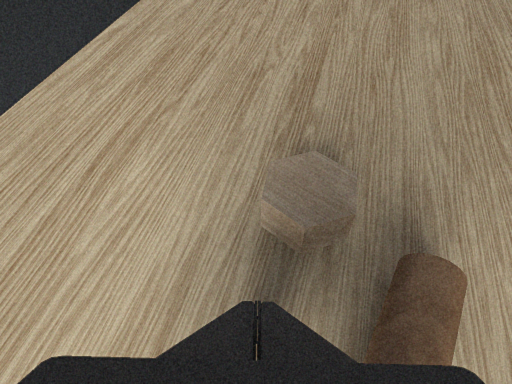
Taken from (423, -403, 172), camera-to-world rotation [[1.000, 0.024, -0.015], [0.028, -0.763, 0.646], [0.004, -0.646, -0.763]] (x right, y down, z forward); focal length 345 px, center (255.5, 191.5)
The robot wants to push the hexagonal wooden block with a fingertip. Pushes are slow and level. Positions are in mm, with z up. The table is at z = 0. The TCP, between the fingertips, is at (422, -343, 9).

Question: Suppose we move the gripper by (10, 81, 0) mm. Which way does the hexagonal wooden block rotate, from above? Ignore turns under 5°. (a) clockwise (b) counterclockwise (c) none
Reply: a
